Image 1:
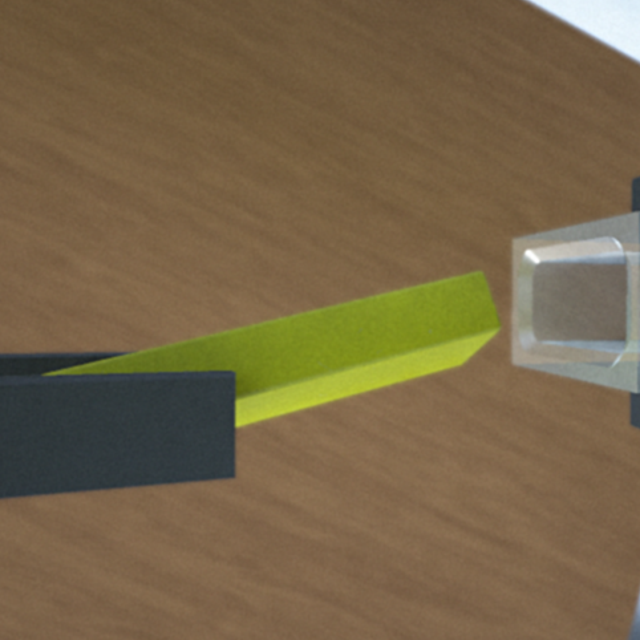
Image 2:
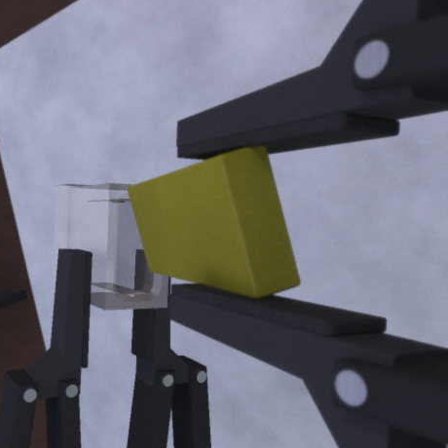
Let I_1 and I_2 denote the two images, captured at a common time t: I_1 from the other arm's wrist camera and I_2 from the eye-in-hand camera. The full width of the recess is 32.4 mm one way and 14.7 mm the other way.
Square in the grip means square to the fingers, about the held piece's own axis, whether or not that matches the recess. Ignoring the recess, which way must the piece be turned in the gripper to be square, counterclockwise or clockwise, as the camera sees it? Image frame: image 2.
It must be turned clockwise in the gripper.
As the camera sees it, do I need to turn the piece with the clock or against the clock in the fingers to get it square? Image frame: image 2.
with
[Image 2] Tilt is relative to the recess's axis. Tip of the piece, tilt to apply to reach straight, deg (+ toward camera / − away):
14°
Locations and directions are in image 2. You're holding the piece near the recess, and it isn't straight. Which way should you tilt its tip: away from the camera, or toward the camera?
toward
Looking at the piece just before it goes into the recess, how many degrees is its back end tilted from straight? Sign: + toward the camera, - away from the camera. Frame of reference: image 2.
+14°
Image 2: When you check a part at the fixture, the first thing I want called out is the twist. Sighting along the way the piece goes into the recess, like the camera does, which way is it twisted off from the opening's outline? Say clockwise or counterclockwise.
counterclockwise
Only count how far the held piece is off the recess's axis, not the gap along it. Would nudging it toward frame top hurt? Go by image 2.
Yes
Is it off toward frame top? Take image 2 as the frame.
Yes
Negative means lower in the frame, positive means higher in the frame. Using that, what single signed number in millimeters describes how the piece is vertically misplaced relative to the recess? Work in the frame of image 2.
+7.2 mm
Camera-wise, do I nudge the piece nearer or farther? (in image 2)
farther
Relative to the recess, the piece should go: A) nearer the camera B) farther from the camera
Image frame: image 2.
B
